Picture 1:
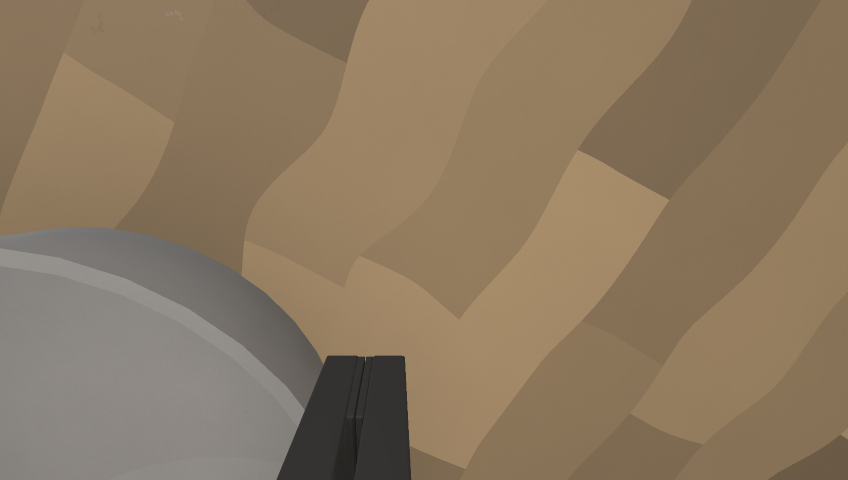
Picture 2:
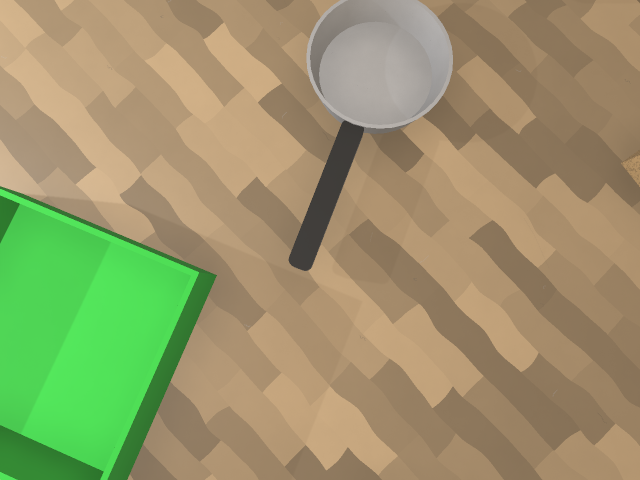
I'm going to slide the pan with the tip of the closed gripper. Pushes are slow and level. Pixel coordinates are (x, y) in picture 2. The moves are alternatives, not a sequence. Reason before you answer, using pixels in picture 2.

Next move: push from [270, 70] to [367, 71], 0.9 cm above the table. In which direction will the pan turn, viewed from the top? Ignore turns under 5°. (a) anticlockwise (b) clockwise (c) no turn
Center of mass: [372, 82]
Looking along the push, its line passes 1.2 cm left of the center of mass.
Pushing on the left turns it clockwise.
Answer: b

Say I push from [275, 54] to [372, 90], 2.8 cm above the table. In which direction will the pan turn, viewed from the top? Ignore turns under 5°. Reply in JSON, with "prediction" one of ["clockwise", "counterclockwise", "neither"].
Center of mass: [372, 82]
Looking along the push, its line passes 1.5 cm right of the center of mass.
Pushing on the right turns it counterclockwise.
Answer: {"prediction": "counterclockwise"}
